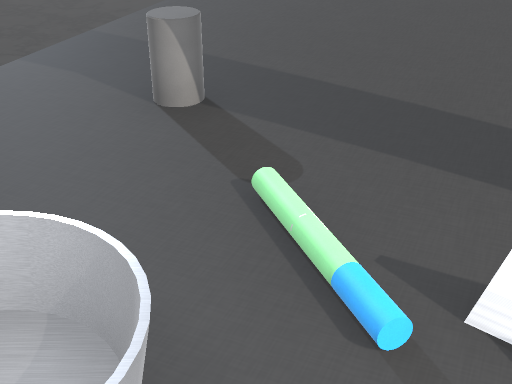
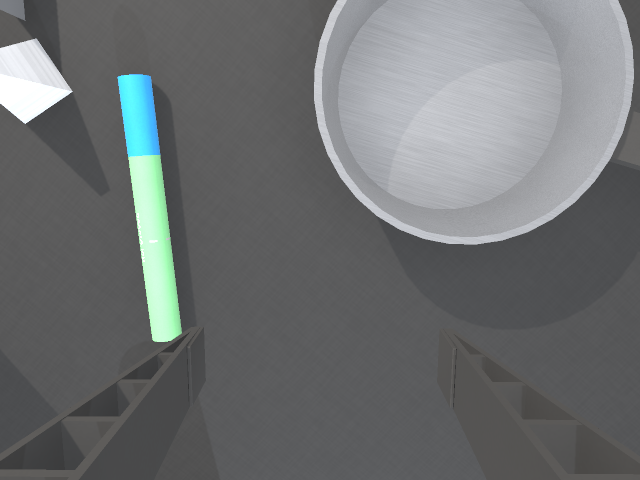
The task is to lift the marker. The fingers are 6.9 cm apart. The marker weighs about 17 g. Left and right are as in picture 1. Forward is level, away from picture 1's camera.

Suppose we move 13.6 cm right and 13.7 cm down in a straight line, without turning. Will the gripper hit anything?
Yes
